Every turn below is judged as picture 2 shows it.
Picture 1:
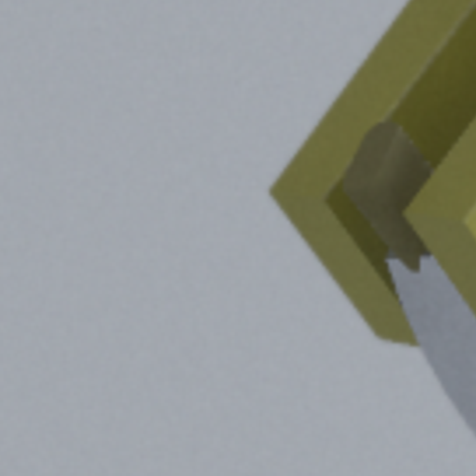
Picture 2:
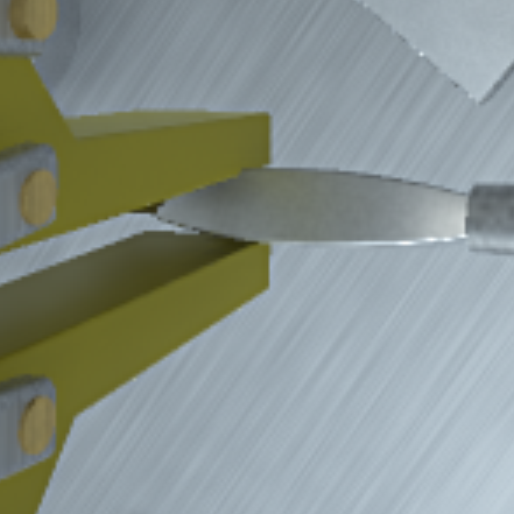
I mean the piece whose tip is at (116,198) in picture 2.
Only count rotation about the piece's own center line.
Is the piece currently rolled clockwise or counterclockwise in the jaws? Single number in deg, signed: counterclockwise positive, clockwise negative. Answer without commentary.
-13
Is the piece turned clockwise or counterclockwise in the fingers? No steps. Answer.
Clockwise
